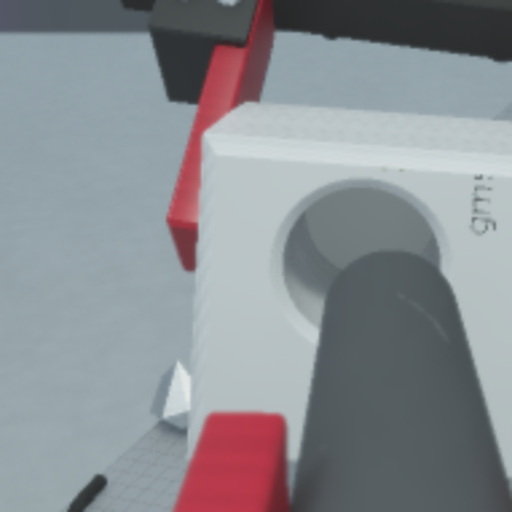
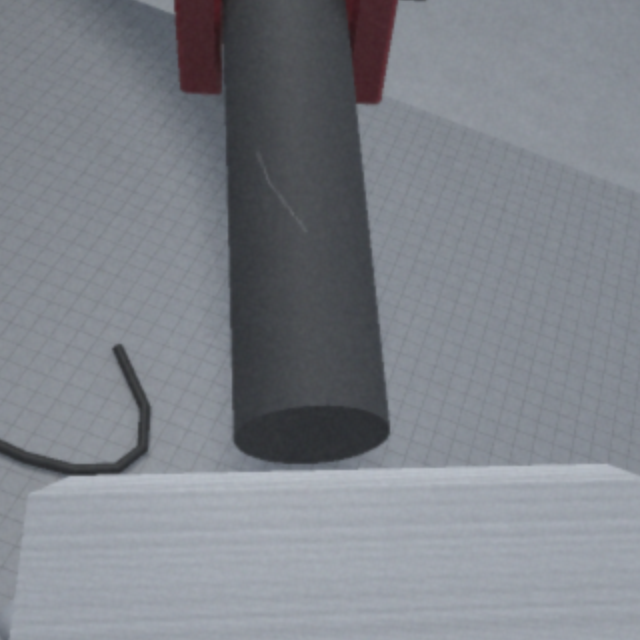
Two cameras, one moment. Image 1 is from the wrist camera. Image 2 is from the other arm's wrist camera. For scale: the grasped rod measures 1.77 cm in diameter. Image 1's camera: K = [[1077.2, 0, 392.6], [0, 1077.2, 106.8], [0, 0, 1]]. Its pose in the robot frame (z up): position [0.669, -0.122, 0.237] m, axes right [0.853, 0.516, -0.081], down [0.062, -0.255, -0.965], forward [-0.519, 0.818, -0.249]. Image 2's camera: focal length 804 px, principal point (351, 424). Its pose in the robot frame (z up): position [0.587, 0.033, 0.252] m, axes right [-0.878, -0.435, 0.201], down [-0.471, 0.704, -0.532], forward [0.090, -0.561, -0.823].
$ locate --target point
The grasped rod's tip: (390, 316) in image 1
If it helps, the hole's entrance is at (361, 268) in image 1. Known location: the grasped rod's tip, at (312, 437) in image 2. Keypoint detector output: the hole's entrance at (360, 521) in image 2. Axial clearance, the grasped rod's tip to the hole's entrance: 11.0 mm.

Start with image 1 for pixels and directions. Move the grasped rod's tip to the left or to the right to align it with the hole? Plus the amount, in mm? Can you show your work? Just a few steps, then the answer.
Tip at (390, 316), hole at (361, 268)
Gap along the axis ≈ 11.0 mm
Pushed straight in, it lands at (392, 291)
Its miss has a component of 33.7 px to the right
Scale that way ≈ 7.15 px/mm
Offset = 33.7 / 7.15 = 4.7 mm
Final answer: Left, 4.7 mm
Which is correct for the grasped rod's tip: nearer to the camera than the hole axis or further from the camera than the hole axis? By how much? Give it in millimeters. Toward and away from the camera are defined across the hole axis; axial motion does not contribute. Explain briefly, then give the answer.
Image 1: tip at (390, 316), hole at (361, 268)
Image 2: tip at (312, 437), hole at (360, 521)
Let g be the gap along the axis, d the offset away from image 1's camera, and s the offset to the right in image 1
s ≈ 4.7 mm
In image 1 it looks 5.5 mm out along the axis: 0.28 g + 0.96 d - 0.05 s = 5.5
In image 2 it looks 9.6 mm out along the axis: 0.95 g - 0.31 d + 0.01 s = 9.6
Solving: g = 11.0 mm, d = 2.8 mm
Final answer: Further, 2.8 mm
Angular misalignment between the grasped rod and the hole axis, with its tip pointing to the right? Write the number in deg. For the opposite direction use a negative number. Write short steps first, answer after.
Tip at (390, 316)
50 mm back along its center line: (400, 484)
If it were straight, that would be at (378, 506)
The difference has a component of 18.8 px to the right
At about 11.94 px/mm, that's 18.8 / 11.94 = 1.6 mm
Its tail end leans asin(1.6 / 50) = 2° that way, so its tip points to the left
Final answer: -2
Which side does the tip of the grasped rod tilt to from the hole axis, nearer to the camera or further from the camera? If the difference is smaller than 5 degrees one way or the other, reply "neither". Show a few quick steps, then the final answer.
If it were straight, the grasped rod would be seen about 18° from end-on
It's seen about 16° from end-on
Its tail end leans 18 - 16 = 2° nearer to the camera, so its tip points further from the camera
Final answer: neither
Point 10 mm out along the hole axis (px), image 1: (357, 289)
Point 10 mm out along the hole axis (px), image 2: (355, 433)
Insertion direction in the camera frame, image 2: [0.05, 0.91, -0.42]
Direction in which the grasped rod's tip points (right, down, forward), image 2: [0.08, 0.92, -0.38]
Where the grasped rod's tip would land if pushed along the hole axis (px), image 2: (315, 531)
